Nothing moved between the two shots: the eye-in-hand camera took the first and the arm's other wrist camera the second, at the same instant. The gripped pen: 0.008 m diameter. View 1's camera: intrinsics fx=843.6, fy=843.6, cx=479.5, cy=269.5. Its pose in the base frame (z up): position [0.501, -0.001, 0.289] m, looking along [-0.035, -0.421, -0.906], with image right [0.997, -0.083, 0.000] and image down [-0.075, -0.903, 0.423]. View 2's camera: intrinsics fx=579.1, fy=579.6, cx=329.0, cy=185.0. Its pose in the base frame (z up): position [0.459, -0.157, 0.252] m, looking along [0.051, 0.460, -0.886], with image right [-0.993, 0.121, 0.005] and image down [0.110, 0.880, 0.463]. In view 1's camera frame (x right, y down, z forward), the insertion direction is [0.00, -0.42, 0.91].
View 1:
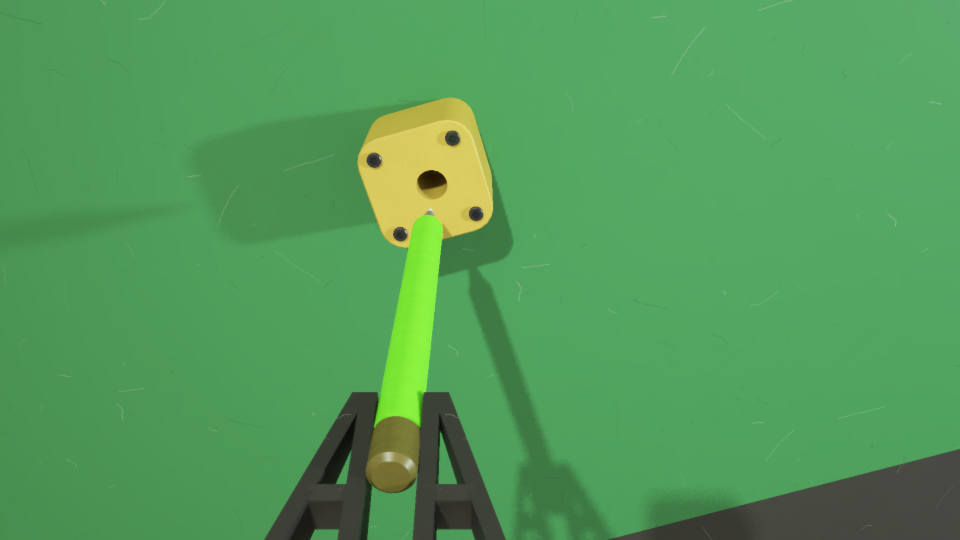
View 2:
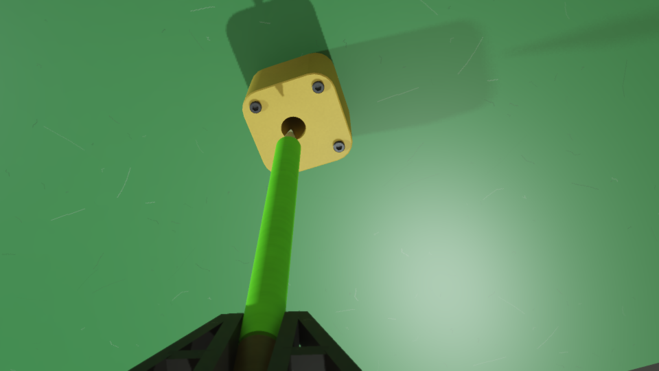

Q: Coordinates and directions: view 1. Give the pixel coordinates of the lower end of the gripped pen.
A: (430, 209)

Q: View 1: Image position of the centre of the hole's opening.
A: (431, 184)

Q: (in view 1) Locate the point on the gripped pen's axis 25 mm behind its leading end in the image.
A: (425, 245)

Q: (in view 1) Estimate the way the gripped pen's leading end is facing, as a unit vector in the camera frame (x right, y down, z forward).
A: [0.00, -0.42, 0.91]

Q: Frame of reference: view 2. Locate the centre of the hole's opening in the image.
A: (293, 128)

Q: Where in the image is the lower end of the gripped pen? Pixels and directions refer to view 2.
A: (290, 130)

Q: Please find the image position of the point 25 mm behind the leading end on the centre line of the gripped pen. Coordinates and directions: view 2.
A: (286, 161)

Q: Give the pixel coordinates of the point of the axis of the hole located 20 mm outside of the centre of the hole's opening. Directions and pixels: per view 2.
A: (290, 151)

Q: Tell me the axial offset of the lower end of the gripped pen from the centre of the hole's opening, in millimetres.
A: 10.8 mm

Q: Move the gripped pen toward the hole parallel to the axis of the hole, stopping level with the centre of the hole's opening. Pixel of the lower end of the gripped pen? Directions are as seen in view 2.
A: (292, 119)

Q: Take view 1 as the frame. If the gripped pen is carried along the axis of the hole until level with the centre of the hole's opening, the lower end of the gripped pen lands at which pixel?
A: (432, 196)

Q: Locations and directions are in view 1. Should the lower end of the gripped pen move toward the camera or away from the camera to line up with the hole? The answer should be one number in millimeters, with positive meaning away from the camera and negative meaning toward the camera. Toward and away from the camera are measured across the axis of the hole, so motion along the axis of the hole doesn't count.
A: -3.4

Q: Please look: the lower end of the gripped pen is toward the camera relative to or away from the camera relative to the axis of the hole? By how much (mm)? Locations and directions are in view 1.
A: away, 3.4 mm

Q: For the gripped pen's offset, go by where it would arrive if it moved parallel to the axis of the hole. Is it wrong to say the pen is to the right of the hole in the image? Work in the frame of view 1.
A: No

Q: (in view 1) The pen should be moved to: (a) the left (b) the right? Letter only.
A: a

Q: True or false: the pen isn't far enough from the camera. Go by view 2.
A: True
